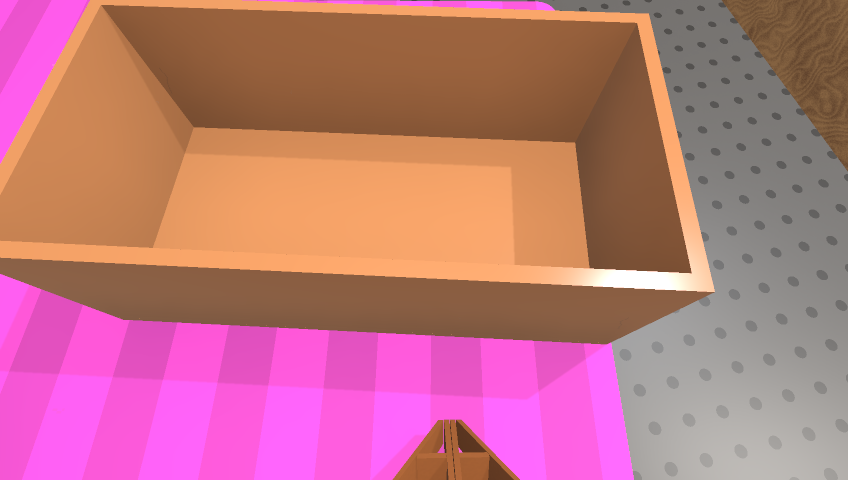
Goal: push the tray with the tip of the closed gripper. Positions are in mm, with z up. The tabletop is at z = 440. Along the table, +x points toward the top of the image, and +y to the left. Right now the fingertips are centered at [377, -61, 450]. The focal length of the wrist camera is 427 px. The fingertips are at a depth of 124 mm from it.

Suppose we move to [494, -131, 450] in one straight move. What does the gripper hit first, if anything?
The tray

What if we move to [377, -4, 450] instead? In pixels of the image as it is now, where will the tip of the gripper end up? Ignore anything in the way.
[252, 431]
